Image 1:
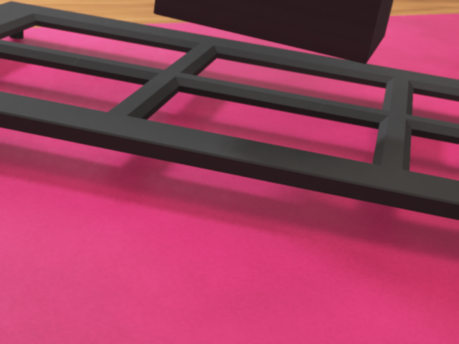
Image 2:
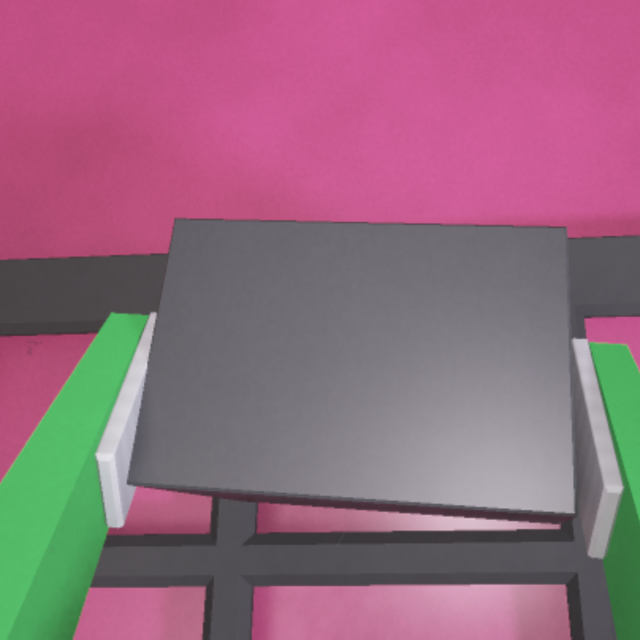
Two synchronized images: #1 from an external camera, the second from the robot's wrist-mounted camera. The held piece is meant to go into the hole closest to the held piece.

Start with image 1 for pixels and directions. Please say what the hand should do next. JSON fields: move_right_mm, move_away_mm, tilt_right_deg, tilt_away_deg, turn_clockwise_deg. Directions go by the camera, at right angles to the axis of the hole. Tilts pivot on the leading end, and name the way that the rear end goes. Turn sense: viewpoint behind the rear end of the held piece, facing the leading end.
{"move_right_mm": 1.5, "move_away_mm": -0.2, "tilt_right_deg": -2, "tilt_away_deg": 2, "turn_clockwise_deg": -4}
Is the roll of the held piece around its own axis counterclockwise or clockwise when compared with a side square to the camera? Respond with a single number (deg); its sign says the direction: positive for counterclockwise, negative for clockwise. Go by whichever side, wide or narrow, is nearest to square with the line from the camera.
-12
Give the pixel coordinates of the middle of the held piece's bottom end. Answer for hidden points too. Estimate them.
(273, 26)
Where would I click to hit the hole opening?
(266, 115)
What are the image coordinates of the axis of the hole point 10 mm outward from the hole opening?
(272, 77)
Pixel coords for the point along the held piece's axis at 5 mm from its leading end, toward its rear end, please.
(277, 6)
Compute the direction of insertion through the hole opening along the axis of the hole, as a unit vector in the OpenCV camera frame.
[-0.13, 0.92, 0.37]
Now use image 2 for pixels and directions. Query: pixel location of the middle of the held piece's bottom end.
(401, 406)
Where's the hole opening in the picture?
(402, 420)
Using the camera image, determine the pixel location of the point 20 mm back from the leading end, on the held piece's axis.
(386, 388)
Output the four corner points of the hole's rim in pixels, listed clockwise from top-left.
(262, 324), (541, 315), (562, 529), (252, 533)
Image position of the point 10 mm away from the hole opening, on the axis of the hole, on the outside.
(398, 414)
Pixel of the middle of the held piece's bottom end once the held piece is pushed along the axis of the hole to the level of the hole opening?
(410, 419)
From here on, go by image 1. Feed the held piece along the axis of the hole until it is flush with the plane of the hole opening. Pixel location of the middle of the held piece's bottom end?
(260, 114)
